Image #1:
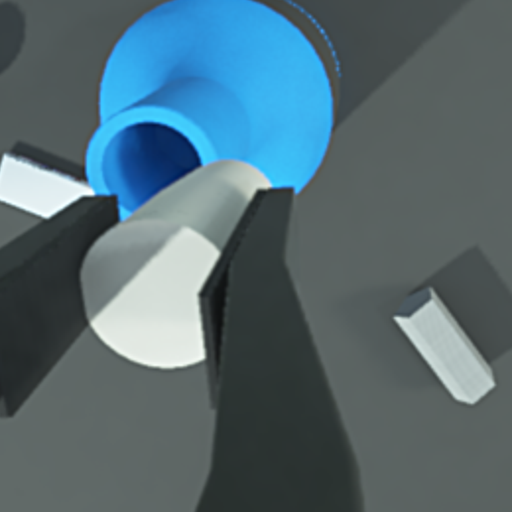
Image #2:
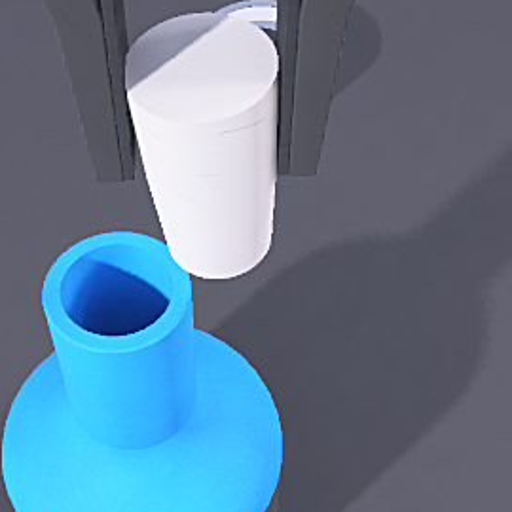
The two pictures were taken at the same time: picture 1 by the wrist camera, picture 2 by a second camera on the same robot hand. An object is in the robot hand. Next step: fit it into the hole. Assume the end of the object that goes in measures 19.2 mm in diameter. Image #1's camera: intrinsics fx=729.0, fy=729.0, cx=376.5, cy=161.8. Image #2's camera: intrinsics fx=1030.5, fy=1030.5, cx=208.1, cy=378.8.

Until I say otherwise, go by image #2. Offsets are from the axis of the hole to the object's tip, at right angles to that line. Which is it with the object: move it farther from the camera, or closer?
Move it farther from the camera, 3.5 mm.
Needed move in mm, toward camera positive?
-3.5 mm
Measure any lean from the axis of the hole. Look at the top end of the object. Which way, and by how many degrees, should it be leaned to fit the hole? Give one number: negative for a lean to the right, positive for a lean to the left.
-3°
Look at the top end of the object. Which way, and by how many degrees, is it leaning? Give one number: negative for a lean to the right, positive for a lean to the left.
+3°
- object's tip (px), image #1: (230, 205)
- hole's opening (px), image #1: (152, 171)
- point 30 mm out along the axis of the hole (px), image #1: (95, 224)
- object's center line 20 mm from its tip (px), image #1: (195, 249)
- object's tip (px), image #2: (219, 236)
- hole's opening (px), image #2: (116, 288)
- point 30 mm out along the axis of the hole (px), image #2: (97, 171)
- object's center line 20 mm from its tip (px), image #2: (209, 149)
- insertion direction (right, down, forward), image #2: [0.02, 0.51, 0.86]
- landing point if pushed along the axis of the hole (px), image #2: (220, 296)
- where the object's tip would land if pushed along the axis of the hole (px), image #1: (246, 178)
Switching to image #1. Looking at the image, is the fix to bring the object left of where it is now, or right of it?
The fix is to bring it left.
